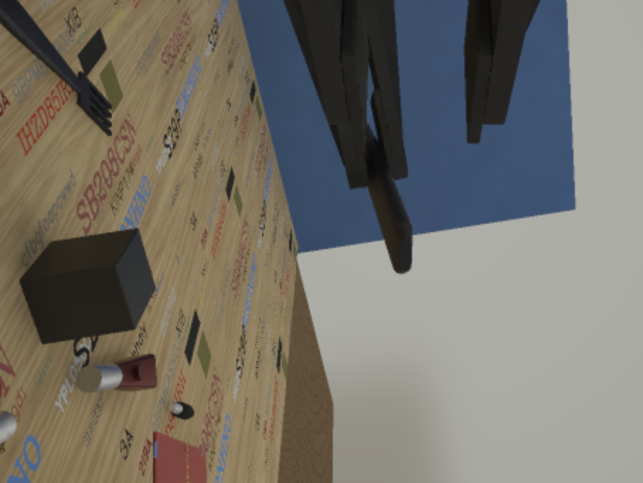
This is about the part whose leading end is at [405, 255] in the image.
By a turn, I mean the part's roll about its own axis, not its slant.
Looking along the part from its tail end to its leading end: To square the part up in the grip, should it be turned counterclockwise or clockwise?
Clockwise
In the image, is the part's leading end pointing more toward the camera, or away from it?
Toward
